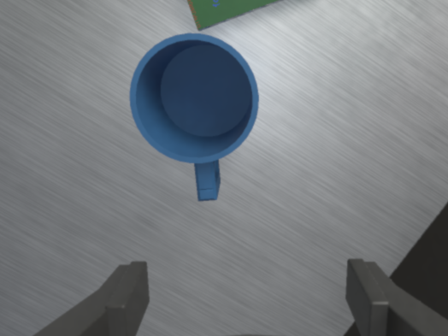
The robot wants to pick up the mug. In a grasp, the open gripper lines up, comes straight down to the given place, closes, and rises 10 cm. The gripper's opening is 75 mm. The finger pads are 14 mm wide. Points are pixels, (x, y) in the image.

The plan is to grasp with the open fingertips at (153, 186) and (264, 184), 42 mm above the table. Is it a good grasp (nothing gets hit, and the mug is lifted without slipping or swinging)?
Yes
